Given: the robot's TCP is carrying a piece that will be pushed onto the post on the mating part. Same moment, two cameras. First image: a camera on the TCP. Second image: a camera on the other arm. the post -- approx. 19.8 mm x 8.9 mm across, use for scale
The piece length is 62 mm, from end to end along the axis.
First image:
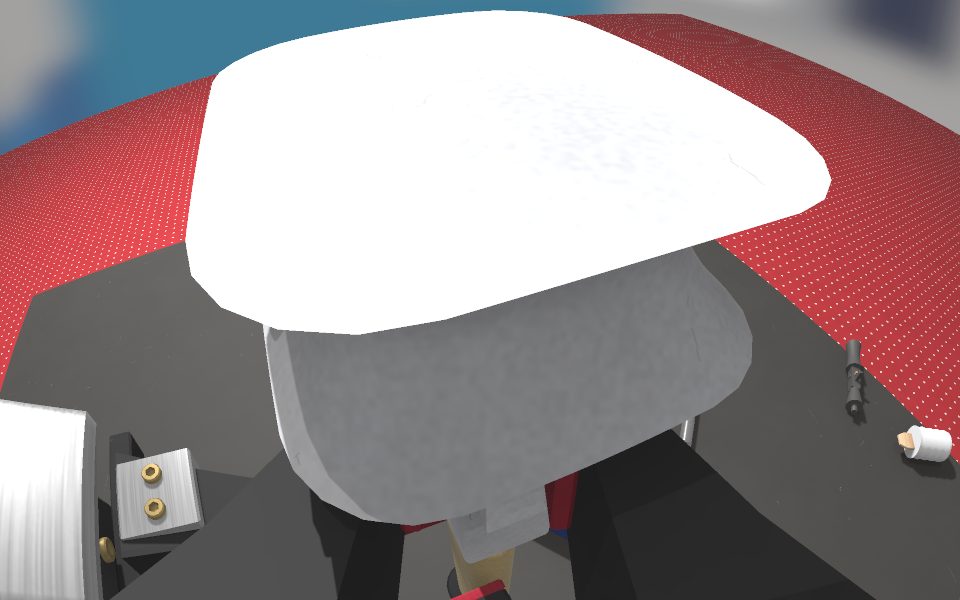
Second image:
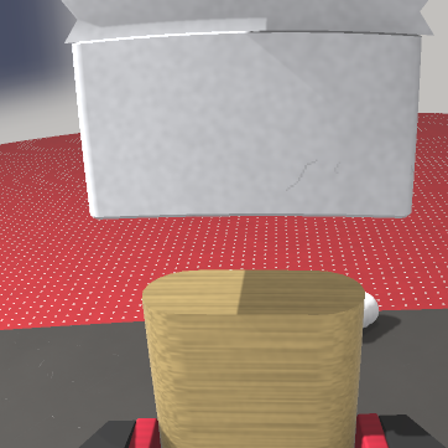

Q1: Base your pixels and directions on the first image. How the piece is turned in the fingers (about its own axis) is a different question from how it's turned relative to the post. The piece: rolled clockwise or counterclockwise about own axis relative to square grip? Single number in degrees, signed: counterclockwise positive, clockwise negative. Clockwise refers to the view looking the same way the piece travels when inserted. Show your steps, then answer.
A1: Across its leading end, its midline runs from [438, 497] to [517, 468]
Square in the fingers, that would run from [435, 483] to [520, 482]
So it's rolled about 22° counterclockwise
Answer: 22

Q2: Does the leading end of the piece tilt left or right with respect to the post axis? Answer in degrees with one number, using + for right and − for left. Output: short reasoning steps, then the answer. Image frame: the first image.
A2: Leading end at [478, 483]
50 mm back along its center line: [467, 207]
If it were straight, that would be at [468, 207]
The difference has a component of 0.6 px left
At about 11.63 px/mm, that's 0.6 / 11.63 = 0.1 mm
Its rear end leans asin(0.1 / 50) = 0° that way
Answer: 0

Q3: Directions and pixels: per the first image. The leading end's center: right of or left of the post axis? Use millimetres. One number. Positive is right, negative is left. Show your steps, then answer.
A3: Leading end at [478, 483], post at [477, 506]
Gap along the axis ≈ 9.1 mm
Pushed straight on, it lands at [479, 507]
Its miss has a component of 1.6 px right
Scale that way ≈ 5.86 px/mm
Offset = 1.6 / 5.86 = 0.3 mm
Answer: 0.3

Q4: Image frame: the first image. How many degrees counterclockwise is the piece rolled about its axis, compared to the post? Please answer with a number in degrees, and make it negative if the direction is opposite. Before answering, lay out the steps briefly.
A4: Across its leading end, its midline runs from [438, 497] to [517, 468]
Matched to the post, that would run from [438, 497] to [517, 468]
So it's rolled about 0°
Answer: 0

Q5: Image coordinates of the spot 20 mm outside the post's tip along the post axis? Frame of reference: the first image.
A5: [474, 447]

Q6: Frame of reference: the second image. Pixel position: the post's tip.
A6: [252, 290]

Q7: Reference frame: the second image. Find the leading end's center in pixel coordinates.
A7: [253, 190]

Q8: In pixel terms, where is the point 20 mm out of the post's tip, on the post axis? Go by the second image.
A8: [246, 59]

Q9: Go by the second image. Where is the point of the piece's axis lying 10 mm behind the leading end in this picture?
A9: [250, 70]

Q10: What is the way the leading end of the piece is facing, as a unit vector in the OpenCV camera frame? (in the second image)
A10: [0.01, 0.84, 0.55]

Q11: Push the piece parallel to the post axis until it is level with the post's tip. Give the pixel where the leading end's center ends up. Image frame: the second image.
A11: [255, 289]

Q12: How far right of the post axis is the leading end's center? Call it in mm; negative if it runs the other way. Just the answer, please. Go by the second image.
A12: 0.3
